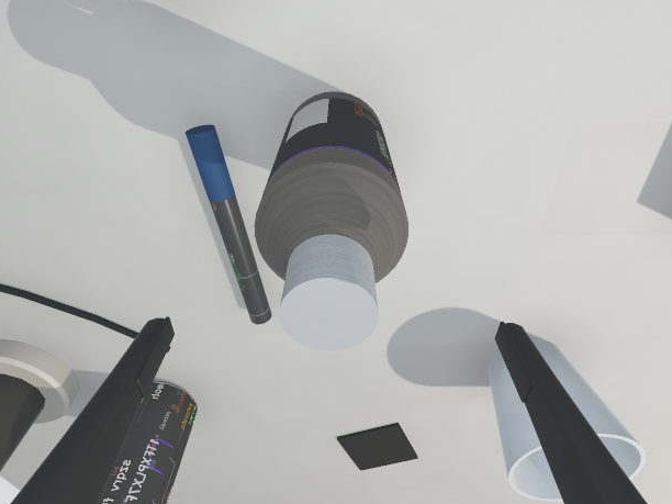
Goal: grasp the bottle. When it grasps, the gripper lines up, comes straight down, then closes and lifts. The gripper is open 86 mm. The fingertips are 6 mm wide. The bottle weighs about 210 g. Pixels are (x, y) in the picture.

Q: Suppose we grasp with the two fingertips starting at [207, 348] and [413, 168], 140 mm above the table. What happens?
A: A finger catches its edge, and pushes it aside.
